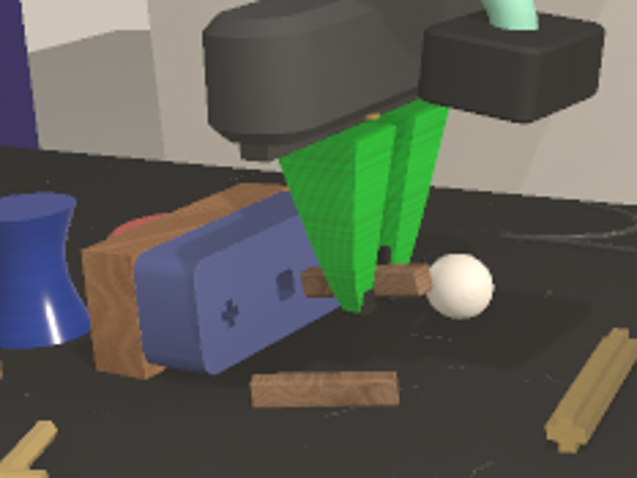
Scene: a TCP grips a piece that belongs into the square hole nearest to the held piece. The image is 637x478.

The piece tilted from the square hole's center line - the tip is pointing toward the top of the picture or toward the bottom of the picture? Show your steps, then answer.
Tip at (309, 281)
30 mm back along its center line: (383, 280)
If it were straight, that would be at (386, 291)
The difference has a component of 10.3 px toward the top of the picture
At about 2.99 px/mm, that's 10.3 / 2.99 = 3.4 mm
Its back end leans asin(3.4 / 30) = 7° that way, so its tip points toward the bottom of the picture
Final answer: down

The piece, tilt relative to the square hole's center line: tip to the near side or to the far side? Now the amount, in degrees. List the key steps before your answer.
If it were straight, the piece would be seen about 58° from end-on
It's seen about 54° from end-on
Its back end leans 58 - 54 = 4° to the near side, so its tip points to the far side
Final answer: far side, 4°

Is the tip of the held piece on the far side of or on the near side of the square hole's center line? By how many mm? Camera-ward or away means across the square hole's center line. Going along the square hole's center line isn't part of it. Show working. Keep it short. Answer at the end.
Tip at (309, 281), square hole at (285, 285)
Gap along the axis ≈ 14.2 mm
Pushed straight in, it lands at (274, 277)
Its miss has a component of 11.4 px to the near side
Scale that way ≈ 1.58 px/mm
Offset = 11.4 / 1.58 = 7.2 mm
Final answer: near side, 7.2 mm

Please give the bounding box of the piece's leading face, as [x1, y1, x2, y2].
[299, 265, 319, 298]

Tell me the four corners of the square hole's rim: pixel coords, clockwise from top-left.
(275, 275), (292, 267), (295, 295), (279, 303)

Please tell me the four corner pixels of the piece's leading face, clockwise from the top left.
(299, 272), (313, 265), (319, 290), (304, 298)

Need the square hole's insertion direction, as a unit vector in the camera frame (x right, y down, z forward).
[-0.70, 0.00, 0.72]

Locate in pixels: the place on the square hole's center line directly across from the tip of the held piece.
(320, 289)
